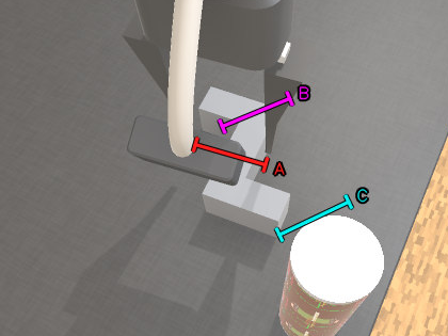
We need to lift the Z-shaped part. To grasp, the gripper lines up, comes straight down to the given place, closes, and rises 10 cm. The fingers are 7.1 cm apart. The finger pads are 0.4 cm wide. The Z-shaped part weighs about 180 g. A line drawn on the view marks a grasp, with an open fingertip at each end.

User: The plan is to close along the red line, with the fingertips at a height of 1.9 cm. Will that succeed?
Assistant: Yes.
